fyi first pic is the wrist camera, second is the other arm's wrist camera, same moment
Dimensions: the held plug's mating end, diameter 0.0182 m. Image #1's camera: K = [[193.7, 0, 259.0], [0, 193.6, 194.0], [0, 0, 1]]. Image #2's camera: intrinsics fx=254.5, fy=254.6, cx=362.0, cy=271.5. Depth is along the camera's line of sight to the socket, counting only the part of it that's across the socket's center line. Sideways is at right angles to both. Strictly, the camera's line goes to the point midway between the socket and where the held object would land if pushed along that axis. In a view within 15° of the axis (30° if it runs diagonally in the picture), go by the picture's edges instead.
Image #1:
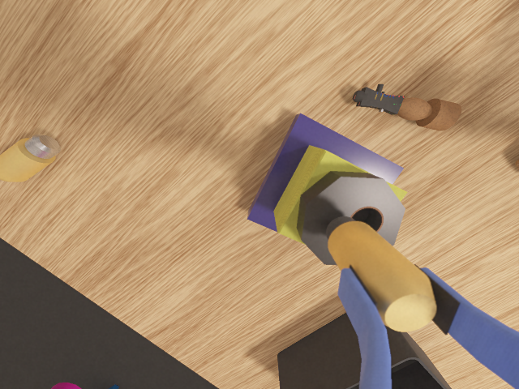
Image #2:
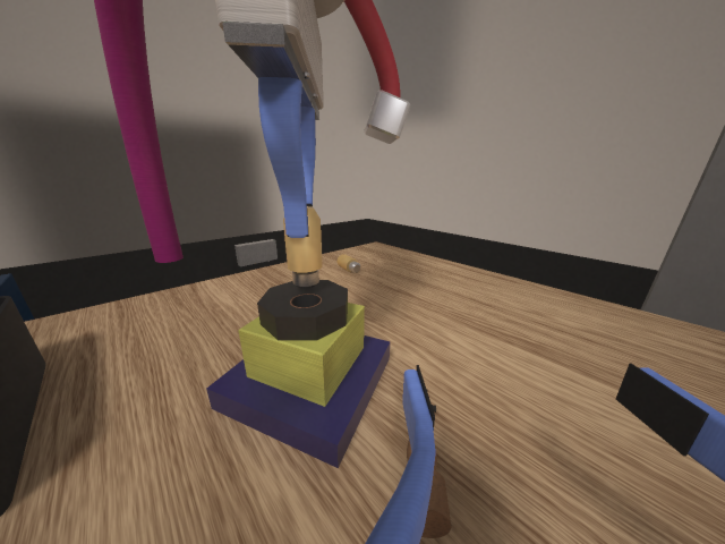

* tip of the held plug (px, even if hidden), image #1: (340, 228)
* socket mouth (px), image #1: (365, 222)
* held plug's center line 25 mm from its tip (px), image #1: (362, 255)
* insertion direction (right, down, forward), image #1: [0.00, -0.31, 0.95]
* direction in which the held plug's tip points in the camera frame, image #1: [0.00, -0.31, 0.95]
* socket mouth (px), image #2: (306, 300)
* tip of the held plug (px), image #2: (306, 285)
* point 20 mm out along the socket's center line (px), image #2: (304, 272)
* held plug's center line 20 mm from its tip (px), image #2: (304, 258)
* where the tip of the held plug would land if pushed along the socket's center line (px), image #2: (306, 290)
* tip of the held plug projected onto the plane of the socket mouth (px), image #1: (337, 225)
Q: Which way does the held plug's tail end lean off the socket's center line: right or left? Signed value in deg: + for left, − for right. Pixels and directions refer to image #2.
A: 0
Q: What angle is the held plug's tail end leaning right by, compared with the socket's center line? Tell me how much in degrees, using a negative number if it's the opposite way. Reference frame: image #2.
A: 0
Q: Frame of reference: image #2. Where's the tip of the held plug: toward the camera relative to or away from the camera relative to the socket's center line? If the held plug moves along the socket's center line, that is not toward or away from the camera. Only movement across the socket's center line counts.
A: away
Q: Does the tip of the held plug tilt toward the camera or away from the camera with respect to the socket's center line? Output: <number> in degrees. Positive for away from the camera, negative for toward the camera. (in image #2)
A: 0
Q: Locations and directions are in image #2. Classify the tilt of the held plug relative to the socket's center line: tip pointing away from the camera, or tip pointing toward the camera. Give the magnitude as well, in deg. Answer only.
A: 0 degrees
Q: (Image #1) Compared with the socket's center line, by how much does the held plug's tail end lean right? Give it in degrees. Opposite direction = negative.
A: 0
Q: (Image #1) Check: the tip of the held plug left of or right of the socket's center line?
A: left
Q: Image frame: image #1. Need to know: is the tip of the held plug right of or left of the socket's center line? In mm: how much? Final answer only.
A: 13 mm left
